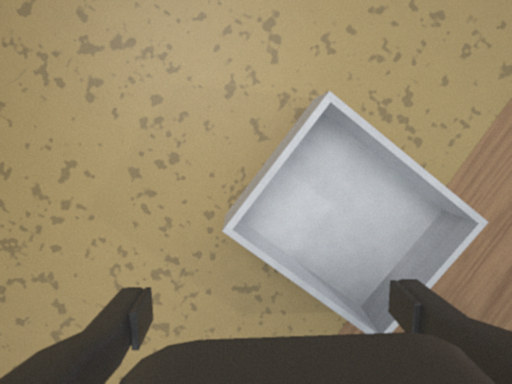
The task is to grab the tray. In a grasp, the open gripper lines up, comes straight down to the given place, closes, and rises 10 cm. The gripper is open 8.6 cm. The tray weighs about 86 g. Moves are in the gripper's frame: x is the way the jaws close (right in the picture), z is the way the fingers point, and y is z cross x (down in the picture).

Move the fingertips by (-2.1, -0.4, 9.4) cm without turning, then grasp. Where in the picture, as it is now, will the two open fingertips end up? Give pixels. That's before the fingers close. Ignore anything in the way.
(157, 224) and (293, 221)

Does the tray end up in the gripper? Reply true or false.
true
